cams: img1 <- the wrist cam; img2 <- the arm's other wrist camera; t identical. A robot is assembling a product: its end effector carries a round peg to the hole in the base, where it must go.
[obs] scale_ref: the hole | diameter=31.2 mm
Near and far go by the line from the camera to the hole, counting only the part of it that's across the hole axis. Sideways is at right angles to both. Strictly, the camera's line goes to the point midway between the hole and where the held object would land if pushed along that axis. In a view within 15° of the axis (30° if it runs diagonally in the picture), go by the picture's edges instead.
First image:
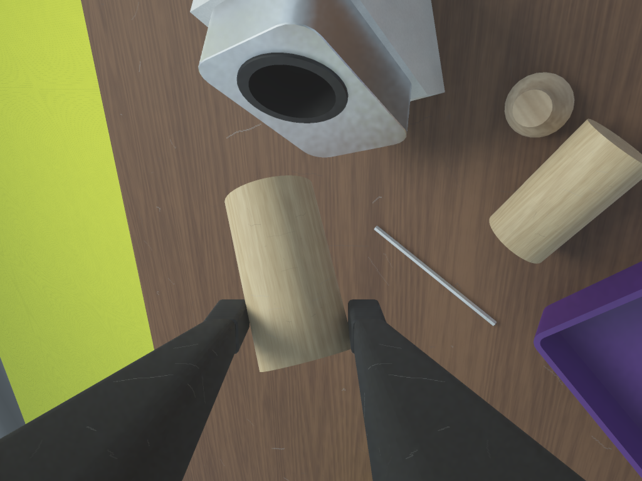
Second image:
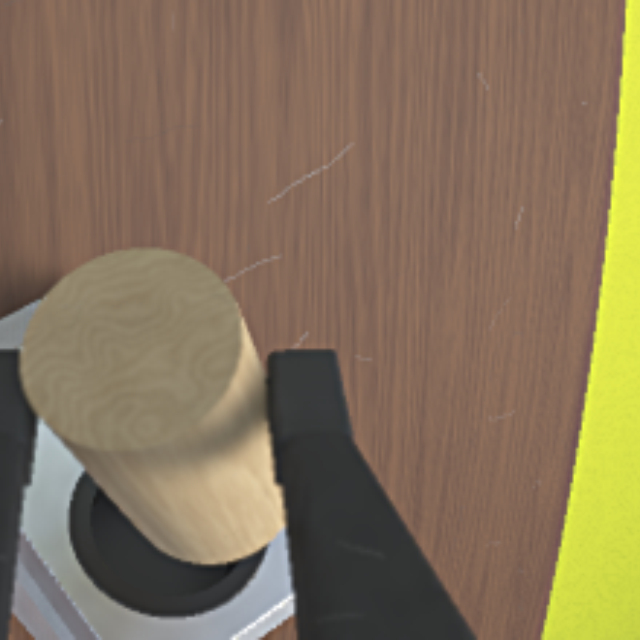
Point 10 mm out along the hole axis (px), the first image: (287, 118)
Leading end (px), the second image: (213, 481)
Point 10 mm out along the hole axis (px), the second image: (179, 506)
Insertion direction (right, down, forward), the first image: [0.14, -0.96, 0.25]
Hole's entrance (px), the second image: (171, 520)
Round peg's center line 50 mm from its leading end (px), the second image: (134, 353)
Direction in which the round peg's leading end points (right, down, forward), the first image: [-0.24, -0.95, 0.21]
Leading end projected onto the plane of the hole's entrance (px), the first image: (289, 86)
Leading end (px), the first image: (269, 194)
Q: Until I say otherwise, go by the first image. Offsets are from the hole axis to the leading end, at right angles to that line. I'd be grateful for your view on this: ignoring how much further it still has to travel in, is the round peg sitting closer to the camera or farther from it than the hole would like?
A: closer
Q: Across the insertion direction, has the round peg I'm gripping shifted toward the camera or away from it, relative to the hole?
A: It has shifted toward the camera.
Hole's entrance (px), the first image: (292, 94)
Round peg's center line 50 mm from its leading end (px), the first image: (305, 351)
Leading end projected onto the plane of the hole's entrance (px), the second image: (175, 542)
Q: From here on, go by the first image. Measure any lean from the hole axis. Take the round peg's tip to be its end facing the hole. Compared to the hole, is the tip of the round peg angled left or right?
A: Left.
